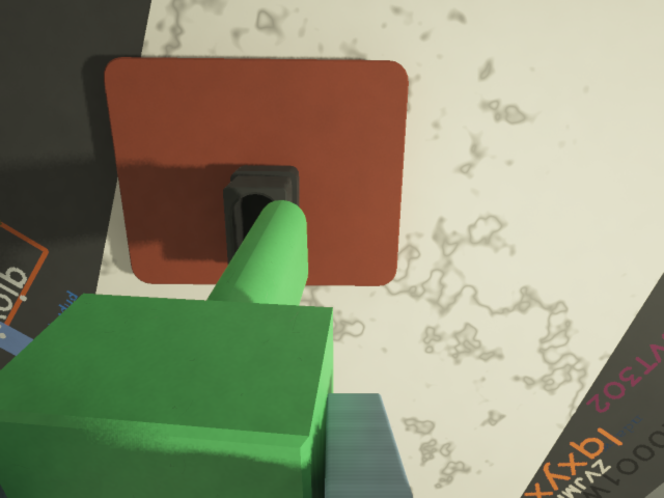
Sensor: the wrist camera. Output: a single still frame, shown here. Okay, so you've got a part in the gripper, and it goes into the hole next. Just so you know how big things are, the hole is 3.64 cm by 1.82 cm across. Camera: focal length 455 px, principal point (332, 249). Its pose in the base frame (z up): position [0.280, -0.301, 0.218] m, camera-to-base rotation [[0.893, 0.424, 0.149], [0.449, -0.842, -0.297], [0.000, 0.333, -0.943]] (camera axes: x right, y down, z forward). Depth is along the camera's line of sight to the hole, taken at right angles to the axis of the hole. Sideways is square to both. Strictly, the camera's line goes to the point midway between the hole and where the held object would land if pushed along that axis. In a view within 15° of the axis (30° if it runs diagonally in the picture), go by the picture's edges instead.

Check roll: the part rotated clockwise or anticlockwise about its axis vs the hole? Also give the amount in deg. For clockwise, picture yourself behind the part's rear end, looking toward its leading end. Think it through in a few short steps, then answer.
Across its leading end, its midline runs from (267, 244) to (304, 246)
Matched to the hole, that would run from (266, 244) to (304, 246)
So it's rolled about 1° anticlockwise
Answer: 1 degree anticlockwise

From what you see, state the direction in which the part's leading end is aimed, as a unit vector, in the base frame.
[0.03, 0.18, -0.98]

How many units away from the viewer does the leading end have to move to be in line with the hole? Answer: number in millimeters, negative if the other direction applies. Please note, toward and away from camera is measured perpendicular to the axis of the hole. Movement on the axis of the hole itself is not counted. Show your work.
Leading end at (285, 245), hole at (256, 241)
Gap along the axis ≈ 20.4 mm
Pushed straight in, it lands at (290, 227)
Its miss has a component of 25.2 px toward the viewer
Scale that way ≈ 2.49 px/mm
Offset = 25.2 / 2.49 = 10.1 mm
Answer: +10.1

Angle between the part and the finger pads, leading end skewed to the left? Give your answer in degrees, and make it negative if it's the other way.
-6

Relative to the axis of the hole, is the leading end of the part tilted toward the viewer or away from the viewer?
toward

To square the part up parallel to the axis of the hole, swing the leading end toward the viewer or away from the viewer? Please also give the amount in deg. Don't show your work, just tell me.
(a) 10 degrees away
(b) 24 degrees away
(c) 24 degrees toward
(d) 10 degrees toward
a

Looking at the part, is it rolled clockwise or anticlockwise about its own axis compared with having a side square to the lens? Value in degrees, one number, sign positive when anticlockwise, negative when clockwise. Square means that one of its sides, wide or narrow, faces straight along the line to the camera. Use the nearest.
+24

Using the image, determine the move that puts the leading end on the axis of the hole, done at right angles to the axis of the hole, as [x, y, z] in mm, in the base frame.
[-9.3, -10.7, 0.0]

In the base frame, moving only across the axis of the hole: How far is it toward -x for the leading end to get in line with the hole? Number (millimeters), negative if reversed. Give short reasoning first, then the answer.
Move to the right ≈ -10.0 mm, along [1.00, 0.07, 0.00]
Move away from the viewer ≈ 10.1 mm, along [0.07, -1.00, 0.00]
x: -10.0 × 1.0 + 10.1 × 0.07 = -9.3 mm
Answer: +9.3

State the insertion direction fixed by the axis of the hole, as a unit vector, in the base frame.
[0.00, 0.00, -1.00]
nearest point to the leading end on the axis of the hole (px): (247, 260)
